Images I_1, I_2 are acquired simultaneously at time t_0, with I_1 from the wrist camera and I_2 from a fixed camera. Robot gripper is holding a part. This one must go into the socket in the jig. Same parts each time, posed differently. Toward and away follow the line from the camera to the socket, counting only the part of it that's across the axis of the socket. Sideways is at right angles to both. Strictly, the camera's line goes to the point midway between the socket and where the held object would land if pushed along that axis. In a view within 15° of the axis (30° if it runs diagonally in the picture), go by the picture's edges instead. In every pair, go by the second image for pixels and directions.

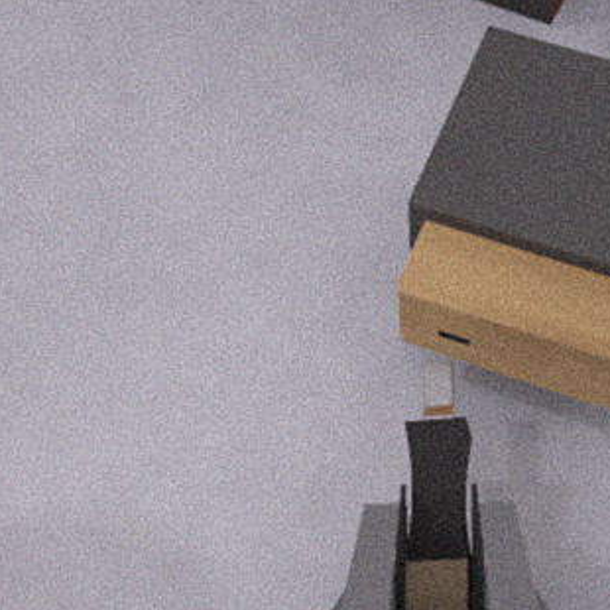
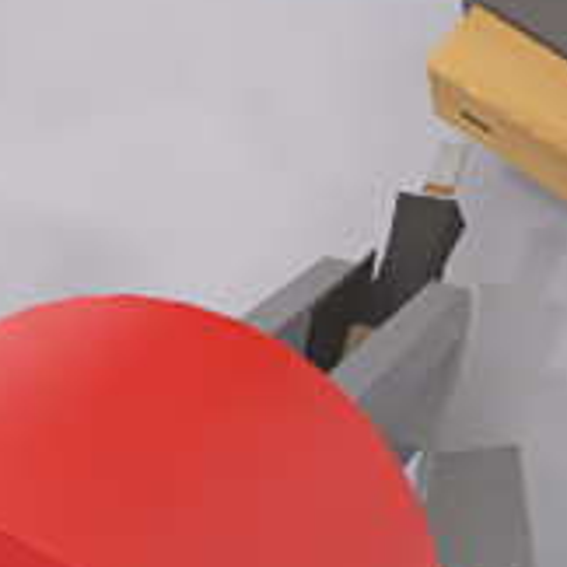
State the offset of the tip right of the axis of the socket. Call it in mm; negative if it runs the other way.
0
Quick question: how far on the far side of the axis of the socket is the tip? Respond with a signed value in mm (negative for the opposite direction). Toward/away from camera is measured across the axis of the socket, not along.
1
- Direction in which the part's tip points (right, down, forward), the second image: [0.25, -0.77, 0.59]

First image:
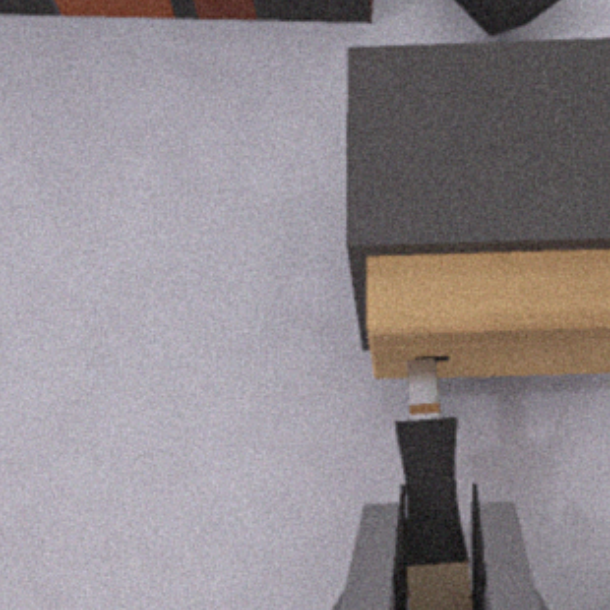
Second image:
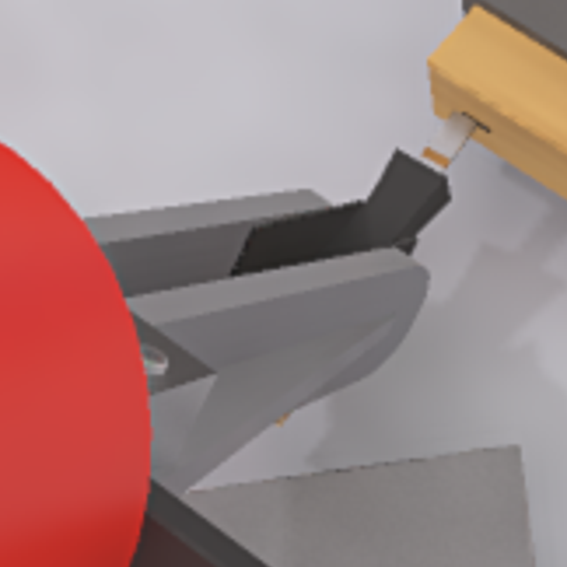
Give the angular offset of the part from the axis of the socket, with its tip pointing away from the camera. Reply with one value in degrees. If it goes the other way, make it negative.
-2
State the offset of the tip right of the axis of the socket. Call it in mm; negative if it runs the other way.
-2
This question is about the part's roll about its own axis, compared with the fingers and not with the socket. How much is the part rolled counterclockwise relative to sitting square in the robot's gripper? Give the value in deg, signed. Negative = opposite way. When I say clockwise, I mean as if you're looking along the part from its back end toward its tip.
0
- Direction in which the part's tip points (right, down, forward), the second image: [0.53, -0.69, 0.48]

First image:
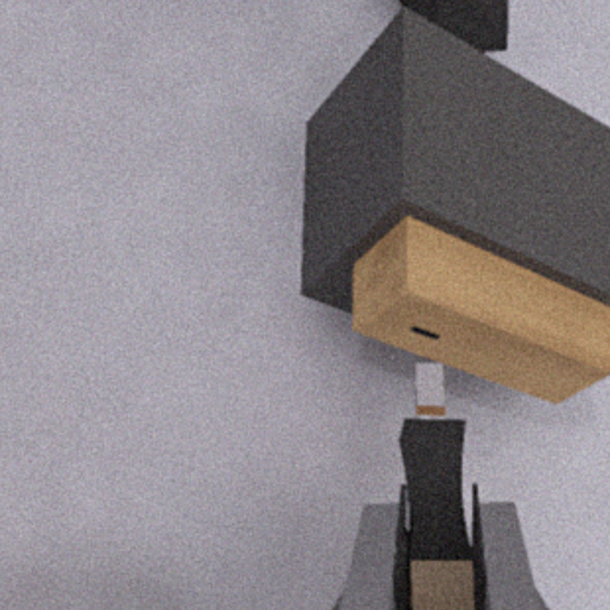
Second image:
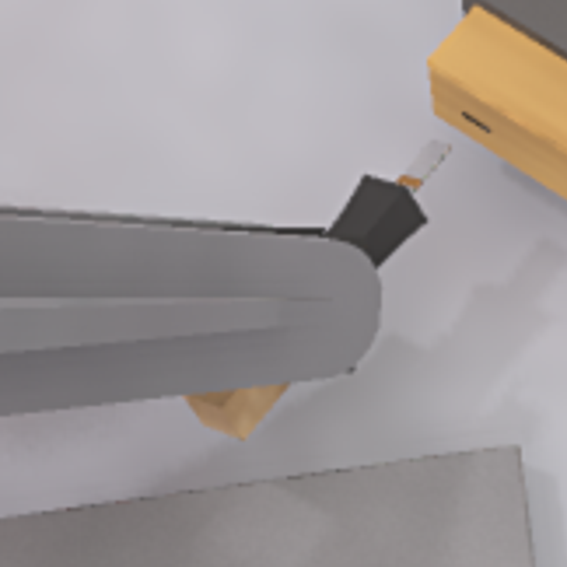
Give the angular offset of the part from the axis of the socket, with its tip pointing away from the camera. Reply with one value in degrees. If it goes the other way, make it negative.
2
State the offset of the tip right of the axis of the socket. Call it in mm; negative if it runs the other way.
-2
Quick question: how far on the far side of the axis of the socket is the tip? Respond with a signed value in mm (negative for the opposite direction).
-2
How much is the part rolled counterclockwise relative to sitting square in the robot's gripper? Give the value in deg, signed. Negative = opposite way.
-9
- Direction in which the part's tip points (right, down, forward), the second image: [0.55, -0.64, 0.54]

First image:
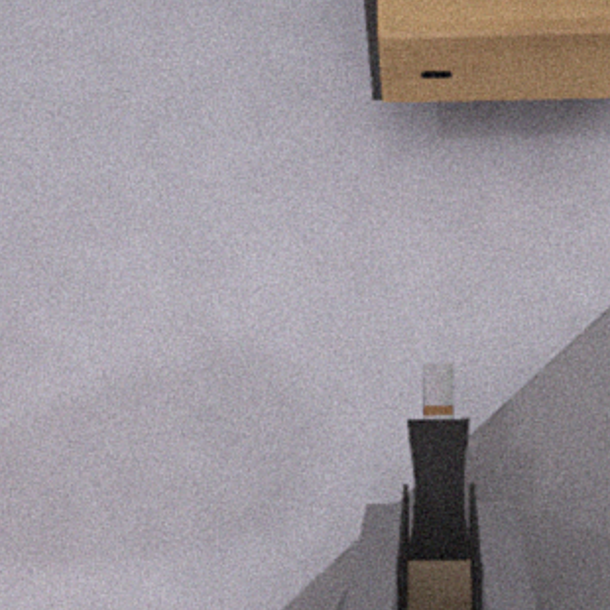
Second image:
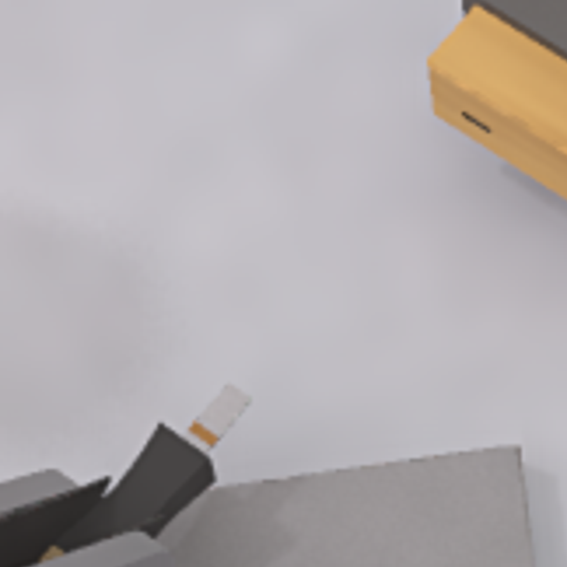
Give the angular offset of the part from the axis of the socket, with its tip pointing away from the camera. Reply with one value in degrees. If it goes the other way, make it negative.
0
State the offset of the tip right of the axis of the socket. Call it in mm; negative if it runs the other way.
0
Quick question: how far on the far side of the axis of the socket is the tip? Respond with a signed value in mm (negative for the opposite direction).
0
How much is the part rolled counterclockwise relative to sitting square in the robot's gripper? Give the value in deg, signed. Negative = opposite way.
0
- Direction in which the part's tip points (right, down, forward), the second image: [0.58, -0.64, 0.51]
